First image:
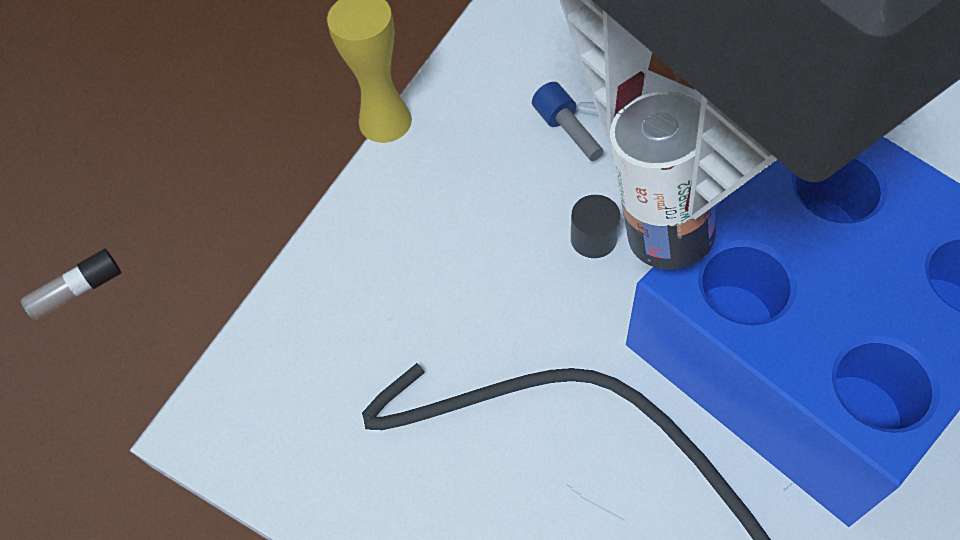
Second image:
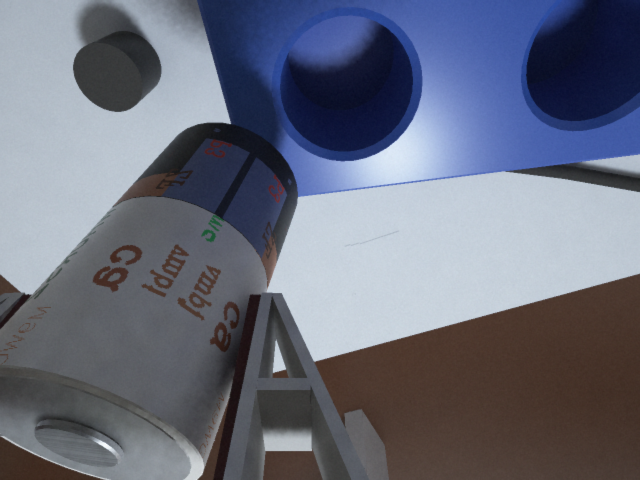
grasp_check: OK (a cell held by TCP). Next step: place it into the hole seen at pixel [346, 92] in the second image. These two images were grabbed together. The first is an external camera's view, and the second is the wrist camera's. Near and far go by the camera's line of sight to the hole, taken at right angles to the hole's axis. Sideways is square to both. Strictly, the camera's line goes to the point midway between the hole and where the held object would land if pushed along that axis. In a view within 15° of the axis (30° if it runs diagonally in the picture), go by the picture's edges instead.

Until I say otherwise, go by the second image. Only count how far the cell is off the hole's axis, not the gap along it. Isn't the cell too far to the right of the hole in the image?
No

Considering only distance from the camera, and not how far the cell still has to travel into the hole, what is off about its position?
It is too far from the camera

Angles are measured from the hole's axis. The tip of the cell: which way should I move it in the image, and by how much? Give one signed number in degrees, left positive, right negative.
9°

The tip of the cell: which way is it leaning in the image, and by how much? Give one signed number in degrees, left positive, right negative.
-9°

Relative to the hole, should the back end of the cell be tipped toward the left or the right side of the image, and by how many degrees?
Toward the right side, 9 degrees

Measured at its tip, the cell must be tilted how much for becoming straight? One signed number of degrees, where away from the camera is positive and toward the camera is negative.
+7°
